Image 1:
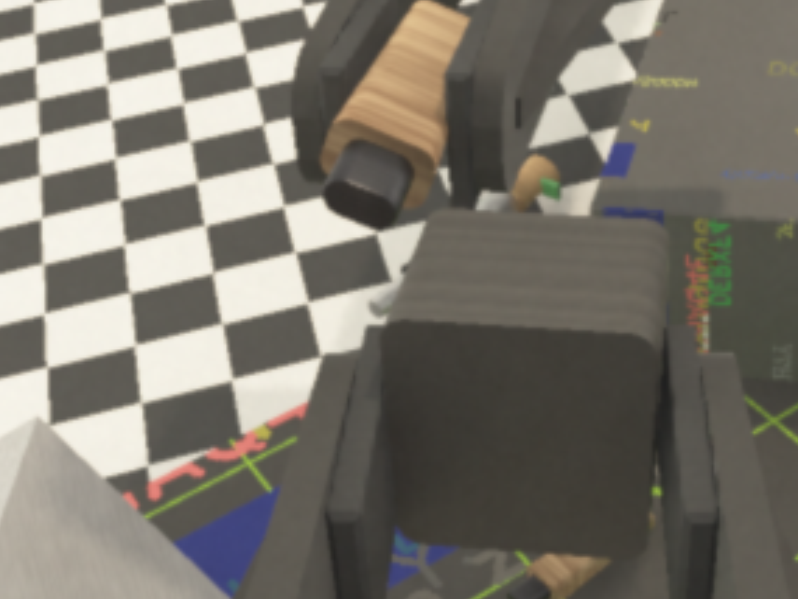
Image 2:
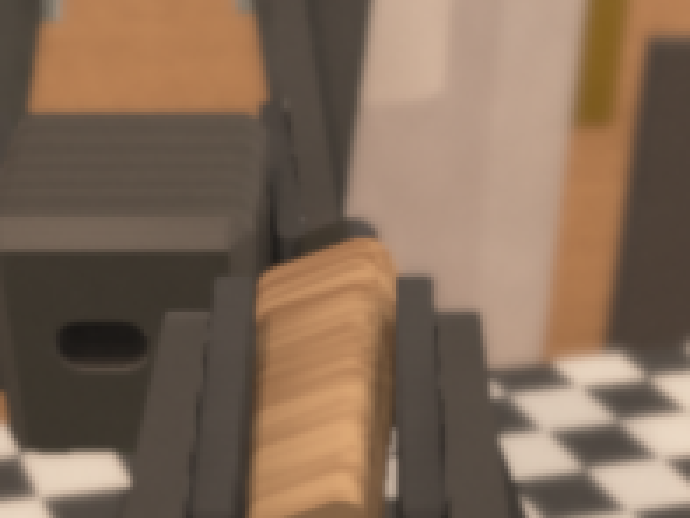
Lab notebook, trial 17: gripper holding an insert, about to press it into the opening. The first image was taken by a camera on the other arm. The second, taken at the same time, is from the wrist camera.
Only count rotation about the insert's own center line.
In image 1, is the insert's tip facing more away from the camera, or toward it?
toward

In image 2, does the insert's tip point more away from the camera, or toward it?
away

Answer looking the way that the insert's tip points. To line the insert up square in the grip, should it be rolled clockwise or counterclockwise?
clockwise
